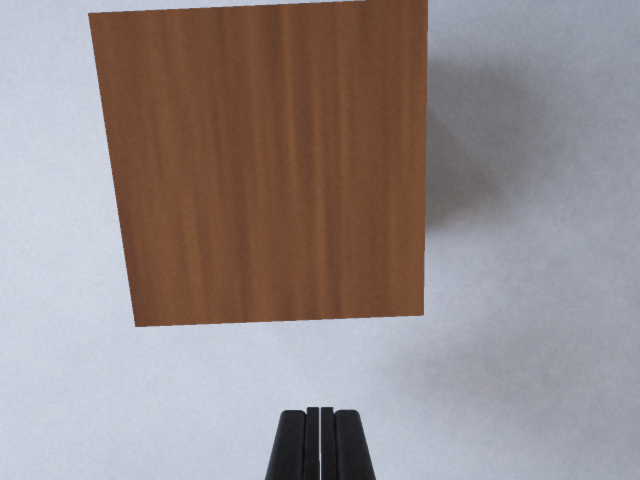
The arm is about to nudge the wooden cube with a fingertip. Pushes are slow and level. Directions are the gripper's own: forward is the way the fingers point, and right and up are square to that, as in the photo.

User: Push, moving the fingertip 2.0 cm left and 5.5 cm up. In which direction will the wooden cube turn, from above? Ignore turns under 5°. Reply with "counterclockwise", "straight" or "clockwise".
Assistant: clockwise

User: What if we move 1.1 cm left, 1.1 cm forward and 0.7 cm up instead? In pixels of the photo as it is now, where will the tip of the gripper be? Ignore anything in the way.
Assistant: (266, 382)

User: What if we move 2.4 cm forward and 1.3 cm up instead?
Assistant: (319, 333)
